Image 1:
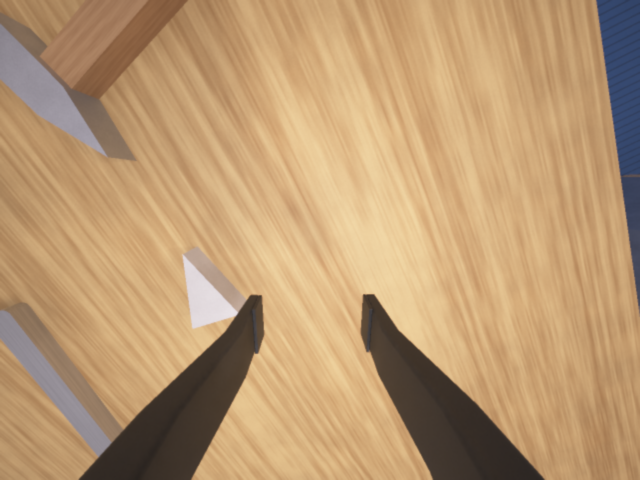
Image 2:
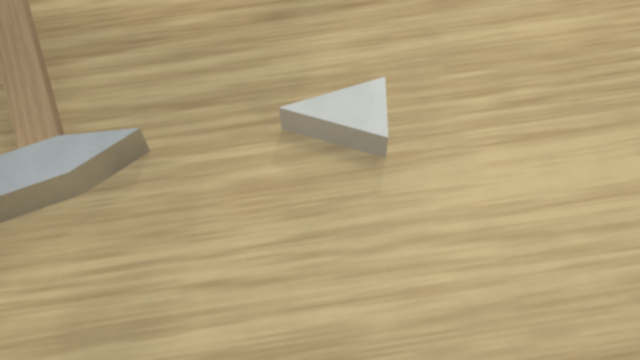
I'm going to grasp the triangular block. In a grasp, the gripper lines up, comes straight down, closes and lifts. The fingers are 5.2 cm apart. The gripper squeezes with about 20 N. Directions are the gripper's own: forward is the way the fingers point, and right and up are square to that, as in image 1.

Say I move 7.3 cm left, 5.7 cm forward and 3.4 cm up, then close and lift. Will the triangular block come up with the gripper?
No

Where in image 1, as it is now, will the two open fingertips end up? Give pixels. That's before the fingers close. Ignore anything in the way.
(176, 230) and (248, 230)
